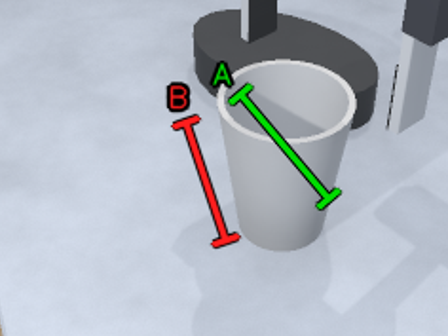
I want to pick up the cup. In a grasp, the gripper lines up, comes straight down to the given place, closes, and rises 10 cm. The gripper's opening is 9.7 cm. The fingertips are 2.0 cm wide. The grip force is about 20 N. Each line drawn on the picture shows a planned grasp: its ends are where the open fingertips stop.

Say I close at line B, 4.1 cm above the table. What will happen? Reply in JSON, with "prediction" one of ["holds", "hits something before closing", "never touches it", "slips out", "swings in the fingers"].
{"prediction": "slips out"}
